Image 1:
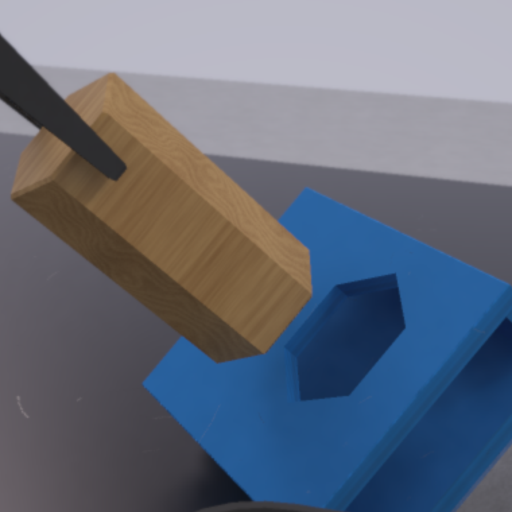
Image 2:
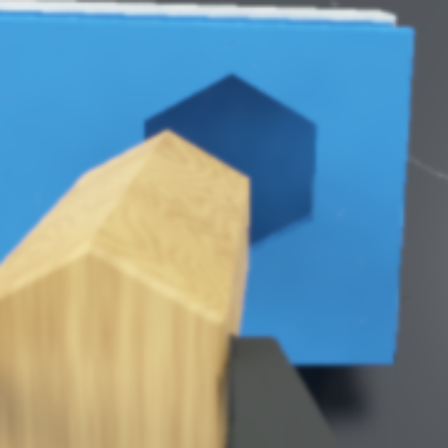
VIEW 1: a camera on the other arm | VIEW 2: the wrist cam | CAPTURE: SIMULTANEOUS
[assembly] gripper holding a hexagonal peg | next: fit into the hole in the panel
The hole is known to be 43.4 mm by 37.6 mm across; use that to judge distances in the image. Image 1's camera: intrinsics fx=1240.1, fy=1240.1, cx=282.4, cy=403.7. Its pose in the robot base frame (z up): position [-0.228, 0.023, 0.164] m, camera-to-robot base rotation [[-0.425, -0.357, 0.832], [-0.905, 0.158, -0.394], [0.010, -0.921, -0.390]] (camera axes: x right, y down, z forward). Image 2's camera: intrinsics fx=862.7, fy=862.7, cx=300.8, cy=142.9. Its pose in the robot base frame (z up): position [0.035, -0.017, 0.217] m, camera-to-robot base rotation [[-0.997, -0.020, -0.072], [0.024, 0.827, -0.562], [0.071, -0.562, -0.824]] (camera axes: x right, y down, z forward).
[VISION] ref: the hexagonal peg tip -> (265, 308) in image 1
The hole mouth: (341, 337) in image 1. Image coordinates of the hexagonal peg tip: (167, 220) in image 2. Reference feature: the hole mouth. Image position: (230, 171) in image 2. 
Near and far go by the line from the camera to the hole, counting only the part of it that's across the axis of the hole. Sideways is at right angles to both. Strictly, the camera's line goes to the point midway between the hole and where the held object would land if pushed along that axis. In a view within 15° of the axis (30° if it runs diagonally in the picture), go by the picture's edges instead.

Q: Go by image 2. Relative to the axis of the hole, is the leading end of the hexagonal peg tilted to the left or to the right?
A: Right

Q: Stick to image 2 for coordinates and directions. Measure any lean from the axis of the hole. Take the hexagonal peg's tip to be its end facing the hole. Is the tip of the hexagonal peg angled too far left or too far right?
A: Too far right

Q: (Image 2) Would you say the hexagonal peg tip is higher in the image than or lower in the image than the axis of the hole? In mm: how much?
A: Lower, 6.4 mm

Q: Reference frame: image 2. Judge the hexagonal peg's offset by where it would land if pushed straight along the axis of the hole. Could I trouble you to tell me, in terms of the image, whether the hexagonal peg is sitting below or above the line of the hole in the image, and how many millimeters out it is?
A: Below, 6.4 mm

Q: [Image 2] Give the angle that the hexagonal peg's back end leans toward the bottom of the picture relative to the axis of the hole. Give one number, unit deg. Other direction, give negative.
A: 1
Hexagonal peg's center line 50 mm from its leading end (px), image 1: (122, 187)
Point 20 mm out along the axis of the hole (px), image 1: (292, 292)
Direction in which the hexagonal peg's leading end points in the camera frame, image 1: [0.67, 0.54, 0.51]
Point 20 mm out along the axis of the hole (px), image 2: (229, 194)
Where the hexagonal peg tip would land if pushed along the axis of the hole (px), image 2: (173, 200)
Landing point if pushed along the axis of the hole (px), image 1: (303, 343)
